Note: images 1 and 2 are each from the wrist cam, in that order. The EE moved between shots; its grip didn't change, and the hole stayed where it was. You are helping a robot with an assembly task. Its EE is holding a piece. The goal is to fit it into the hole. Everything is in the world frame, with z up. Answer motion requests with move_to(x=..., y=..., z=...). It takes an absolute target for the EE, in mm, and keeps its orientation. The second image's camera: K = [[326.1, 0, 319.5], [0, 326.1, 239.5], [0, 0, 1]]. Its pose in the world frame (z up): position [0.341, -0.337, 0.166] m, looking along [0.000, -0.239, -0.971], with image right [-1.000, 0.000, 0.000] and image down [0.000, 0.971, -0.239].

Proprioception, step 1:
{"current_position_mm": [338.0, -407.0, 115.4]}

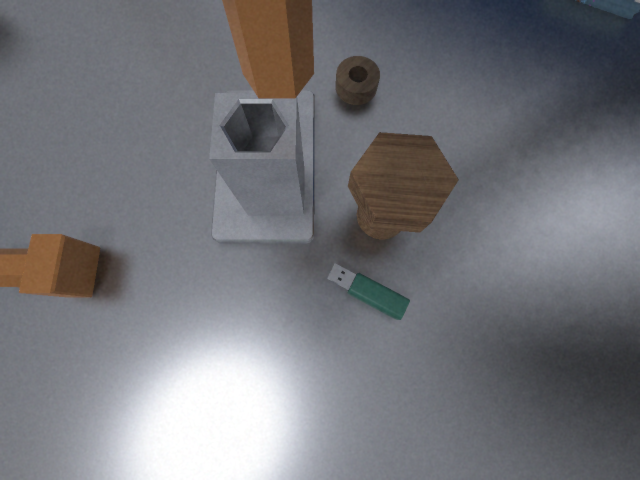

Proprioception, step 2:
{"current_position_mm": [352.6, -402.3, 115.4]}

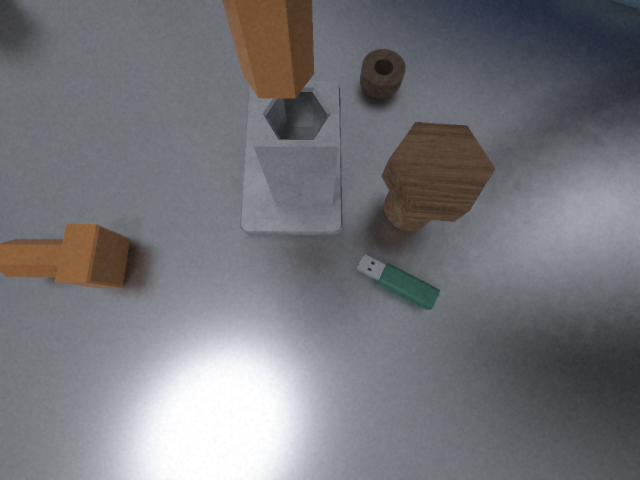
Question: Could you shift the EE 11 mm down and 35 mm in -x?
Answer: move_to(x=317.6, y=-402.3, z=104.4)
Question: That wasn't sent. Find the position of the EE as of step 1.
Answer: [338.0, -407.0, 115.4]
